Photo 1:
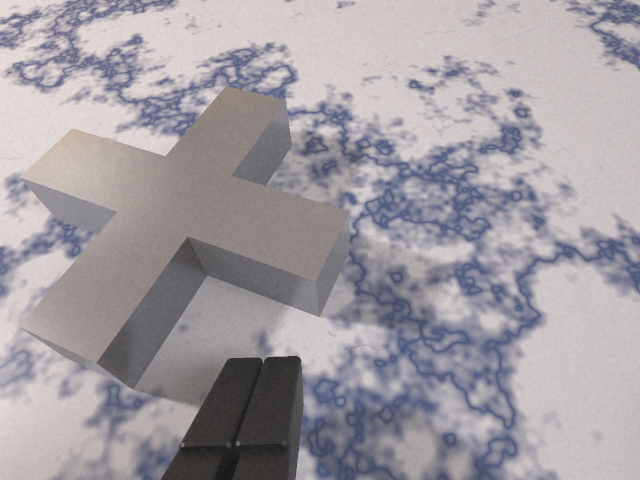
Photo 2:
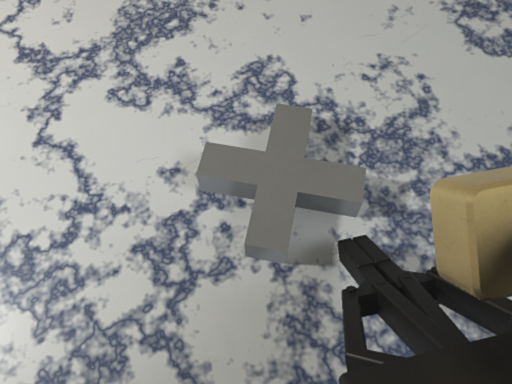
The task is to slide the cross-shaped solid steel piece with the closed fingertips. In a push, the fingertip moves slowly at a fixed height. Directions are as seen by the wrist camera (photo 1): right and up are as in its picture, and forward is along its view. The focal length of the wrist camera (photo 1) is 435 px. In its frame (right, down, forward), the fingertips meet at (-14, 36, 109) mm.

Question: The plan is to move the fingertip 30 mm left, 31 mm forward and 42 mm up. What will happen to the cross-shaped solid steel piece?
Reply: It slides along with almost no turn.

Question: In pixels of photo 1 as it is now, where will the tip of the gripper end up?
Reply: (182, 222)
